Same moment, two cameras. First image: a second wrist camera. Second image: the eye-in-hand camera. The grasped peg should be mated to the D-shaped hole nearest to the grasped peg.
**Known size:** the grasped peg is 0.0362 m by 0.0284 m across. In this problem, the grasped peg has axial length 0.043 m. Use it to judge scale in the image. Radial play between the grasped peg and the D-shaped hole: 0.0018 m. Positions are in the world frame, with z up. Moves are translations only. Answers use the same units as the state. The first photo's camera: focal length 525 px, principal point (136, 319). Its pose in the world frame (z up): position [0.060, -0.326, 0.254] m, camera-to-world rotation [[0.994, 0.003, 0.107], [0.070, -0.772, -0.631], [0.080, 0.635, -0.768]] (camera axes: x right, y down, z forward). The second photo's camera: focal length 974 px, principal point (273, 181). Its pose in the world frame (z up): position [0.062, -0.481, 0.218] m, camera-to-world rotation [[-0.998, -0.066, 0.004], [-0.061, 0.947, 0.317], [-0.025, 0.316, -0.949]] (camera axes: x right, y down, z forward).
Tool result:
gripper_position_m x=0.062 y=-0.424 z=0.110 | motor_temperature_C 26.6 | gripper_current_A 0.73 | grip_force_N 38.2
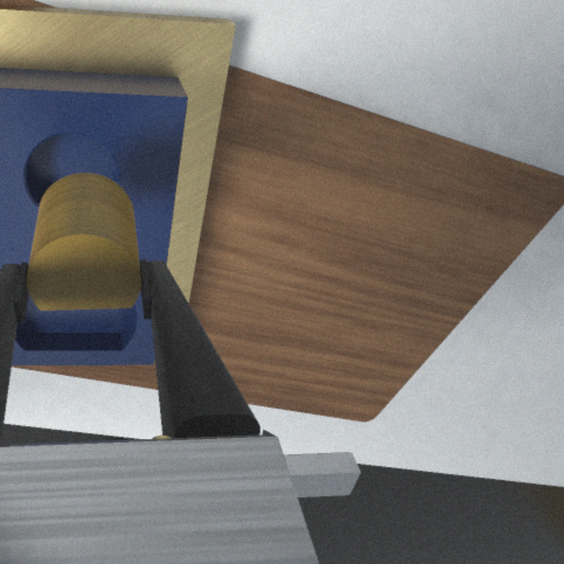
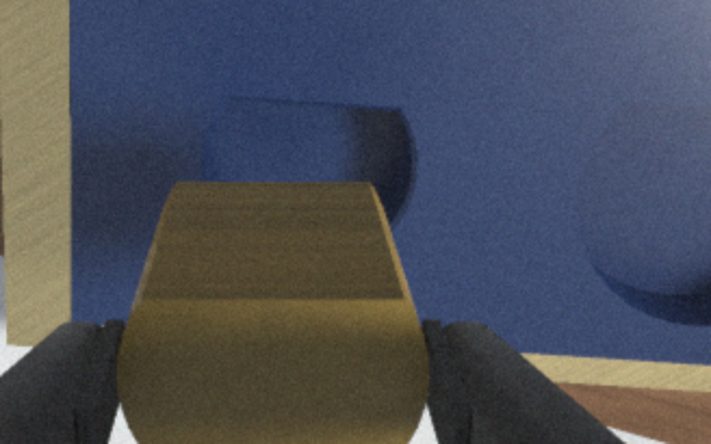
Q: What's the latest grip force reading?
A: 38.2 N

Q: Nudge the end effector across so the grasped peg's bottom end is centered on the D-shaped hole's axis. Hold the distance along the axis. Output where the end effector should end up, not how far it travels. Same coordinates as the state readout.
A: x=0.056 y=-0.426 z=0.110

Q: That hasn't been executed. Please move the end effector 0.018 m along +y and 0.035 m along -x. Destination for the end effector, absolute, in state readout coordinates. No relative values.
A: x=0.027 y=-0.406 z=0.110
